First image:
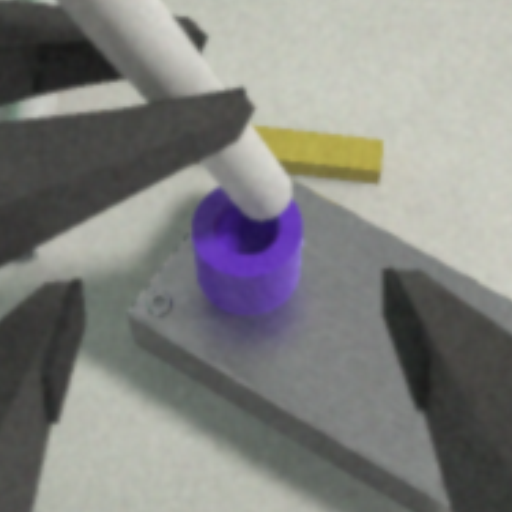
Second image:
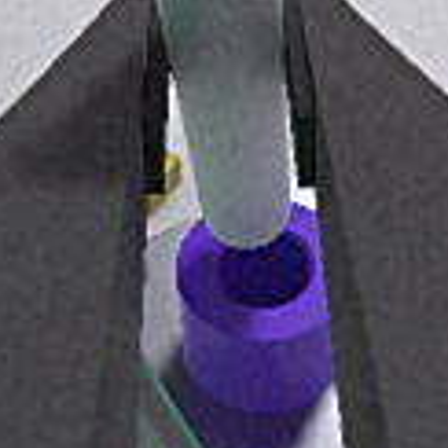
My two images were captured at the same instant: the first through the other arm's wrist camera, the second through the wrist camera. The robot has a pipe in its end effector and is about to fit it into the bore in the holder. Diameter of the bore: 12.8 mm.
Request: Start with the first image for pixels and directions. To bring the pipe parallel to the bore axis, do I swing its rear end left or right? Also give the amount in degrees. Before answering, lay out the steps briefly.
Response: Tip at (264, 192)
50 mm back along its center line: (177, 84)
If it were straight, that would be at (265, 42)
The difference has a component of 87.7 px left
At about 5.88 px/mm, that's 87.7 / 5.88 = 14.9 mm
Its rear end leans asin(14.9 / 50) = 17° that way, so its tip points right
So: right, 17°
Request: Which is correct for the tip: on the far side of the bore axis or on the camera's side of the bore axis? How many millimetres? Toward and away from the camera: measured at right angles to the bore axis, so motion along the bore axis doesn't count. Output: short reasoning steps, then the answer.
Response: The first image: tip at (264, 192), bore at (247, 226)
The second image: tip at (246, 205), bore at (263, 266)
Let g be the gap along the axis, d the offset away from the first image's camera, and s the offset to the right in the first image
s ≈ 3.8 mm
In the first image it looks 7.0 mm out along the axis: 0.49 g + 0.87 d - 0.01 s = 7.0
In the second image it looks -2.1 mm across the axis (right is positive): -0.88 d + 0.47 s = -2.1
Solving: g = 6.5 mm, d = 4.4 mm
So: far side, 4.4 mm
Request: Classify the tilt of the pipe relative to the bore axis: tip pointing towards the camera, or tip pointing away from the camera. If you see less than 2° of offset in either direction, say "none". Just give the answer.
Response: away
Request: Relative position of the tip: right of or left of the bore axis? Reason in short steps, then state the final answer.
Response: Tip at (264, 192), bore at (247, 226)
Gap along the axis ≈ 6.6 mm
Pushed straight in, it lands at (264, 208)
Its miss has a component of 17.6 px right
Scale that way ≈ 4.68 px/mm
Offset = 17.6 / 4.68 = 3.8 mm
So: right
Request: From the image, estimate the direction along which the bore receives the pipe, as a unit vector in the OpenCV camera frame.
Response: [0.03, 0.48, 0.88]
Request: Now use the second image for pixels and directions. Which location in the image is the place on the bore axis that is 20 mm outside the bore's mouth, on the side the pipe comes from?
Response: (261, 174)
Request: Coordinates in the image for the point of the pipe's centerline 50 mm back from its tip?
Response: (226, 51)
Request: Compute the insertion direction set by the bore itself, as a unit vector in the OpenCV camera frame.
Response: [0.04, 0.74, 0.67]
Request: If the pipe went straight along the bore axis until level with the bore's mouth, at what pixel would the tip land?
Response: (247, 235)
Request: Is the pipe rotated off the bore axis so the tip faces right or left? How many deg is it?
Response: right, 1°
